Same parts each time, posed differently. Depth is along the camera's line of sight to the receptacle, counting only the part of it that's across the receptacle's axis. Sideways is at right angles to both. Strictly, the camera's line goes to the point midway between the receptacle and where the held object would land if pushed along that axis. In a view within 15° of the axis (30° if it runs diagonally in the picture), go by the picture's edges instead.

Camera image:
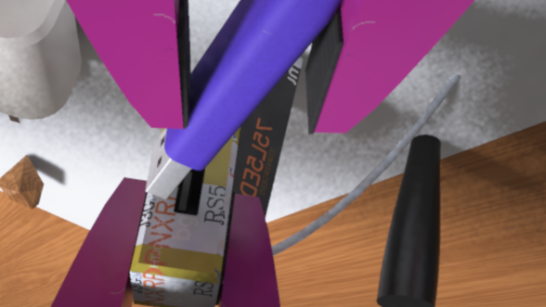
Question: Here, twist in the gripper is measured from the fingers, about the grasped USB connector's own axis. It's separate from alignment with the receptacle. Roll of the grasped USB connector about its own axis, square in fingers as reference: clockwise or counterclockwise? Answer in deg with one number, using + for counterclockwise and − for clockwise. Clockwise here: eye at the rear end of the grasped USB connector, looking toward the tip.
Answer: -3
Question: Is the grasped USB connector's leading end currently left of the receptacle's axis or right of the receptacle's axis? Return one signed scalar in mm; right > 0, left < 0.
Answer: -6
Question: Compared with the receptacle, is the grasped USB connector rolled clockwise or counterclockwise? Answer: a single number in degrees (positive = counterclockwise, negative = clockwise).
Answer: 2

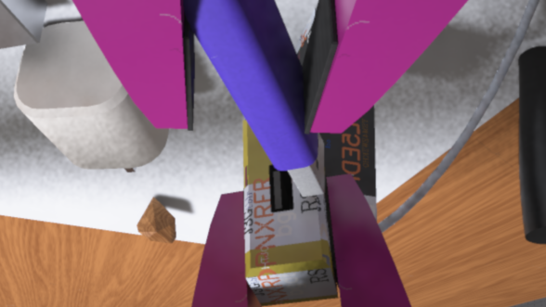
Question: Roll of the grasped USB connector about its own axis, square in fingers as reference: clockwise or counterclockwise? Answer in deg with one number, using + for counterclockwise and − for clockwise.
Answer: -4
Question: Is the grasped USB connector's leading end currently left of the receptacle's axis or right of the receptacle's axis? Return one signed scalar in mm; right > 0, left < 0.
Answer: 7
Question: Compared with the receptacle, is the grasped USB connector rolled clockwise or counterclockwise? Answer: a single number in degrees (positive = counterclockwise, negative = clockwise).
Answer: -5

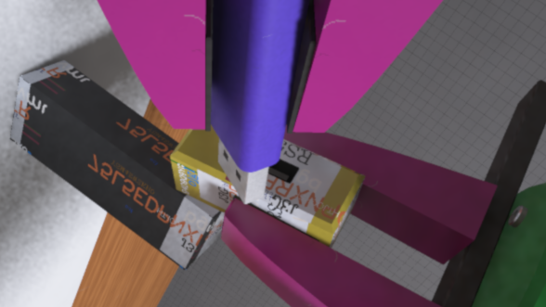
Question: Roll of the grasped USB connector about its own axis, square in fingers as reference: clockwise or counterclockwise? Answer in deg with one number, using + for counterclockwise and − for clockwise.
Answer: 27
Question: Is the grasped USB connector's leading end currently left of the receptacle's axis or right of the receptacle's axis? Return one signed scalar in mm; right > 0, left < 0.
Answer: -6
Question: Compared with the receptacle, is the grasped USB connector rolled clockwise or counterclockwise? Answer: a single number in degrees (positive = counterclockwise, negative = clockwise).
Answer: -34

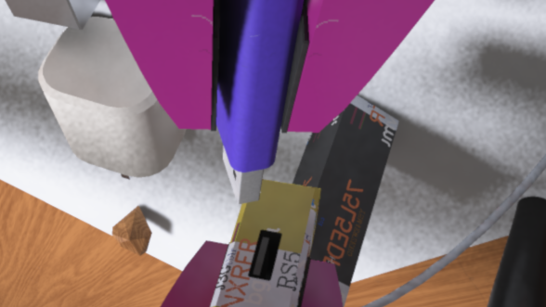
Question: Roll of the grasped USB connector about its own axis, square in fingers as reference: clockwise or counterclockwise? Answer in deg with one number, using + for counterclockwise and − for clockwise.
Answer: 15
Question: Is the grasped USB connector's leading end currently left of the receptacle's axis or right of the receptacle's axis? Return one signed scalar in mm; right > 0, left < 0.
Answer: -5
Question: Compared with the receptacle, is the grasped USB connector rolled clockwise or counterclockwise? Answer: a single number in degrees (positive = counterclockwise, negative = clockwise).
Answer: 29

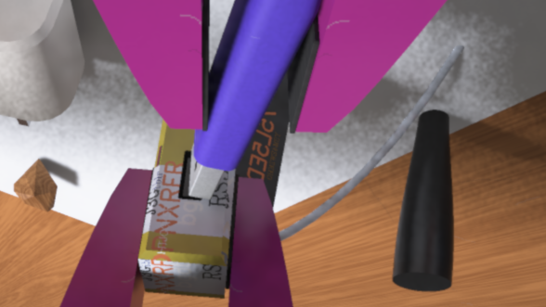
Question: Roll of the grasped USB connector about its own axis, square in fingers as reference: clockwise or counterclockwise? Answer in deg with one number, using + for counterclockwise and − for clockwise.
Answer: -2
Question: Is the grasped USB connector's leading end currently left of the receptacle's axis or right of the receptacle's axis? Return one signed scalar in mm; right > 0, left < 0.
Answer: 2
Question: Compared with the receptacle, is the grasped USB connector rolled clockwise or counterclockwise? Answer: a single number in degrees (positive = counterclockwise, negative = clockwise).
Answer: 3

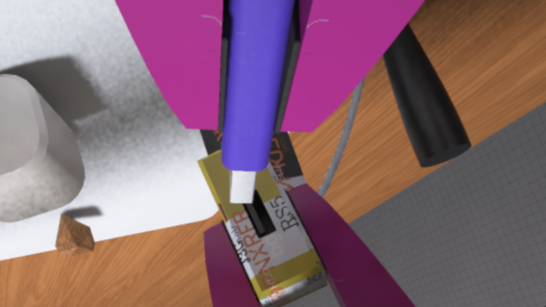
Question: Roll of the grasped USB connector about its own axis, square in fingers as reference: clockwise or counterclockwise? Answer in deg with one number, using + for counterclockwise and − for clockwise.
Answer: 0
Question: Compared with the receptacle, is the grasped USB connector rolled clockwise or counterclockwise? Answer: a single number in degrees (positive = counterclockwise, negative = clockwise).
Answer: -22
